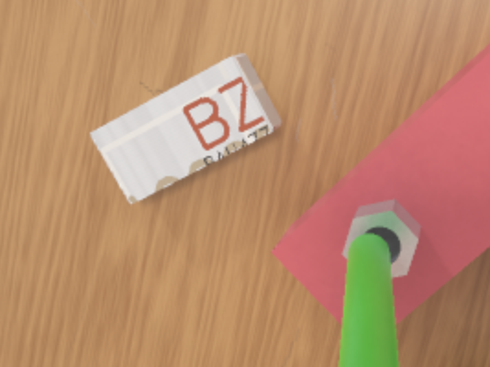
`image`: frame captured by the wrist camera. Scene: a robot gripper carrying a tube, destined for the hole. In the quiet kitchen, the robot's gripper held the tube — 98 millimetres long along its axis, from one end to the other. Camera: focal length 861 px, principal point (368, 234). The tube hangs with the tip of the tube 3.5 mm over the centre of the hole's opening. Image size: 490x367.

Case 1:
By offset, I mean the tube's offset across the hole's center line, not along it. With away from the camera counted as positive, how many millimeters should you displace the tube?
-1.6 mm

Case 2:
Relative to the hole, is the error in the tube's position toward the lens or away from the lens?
Away from the lens

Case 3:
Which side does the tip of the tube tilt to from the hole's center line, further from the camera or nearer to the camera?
further

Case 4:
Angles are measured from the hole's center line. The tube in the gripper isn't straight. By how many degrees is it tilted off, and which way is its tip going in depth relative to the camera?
2°, tip away from the camera

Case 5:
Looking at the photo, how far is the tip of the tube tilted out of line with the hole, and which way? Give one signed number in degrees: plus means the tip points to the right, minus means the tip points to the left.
-5°

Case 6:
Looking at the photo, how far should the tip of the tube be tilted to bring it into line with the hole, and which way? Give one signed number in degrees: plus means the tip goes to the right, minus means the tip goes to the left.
5°
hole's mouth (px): (380, 246)
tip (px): (368, 253)
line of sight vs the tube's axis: 16°
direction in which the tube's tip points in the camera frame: [0.00, -0.26, 0.97]
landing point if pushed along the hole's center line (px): (370, 249)
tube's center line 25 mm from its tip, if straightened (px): (357, 285)
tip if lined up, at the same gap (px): (378, 250)
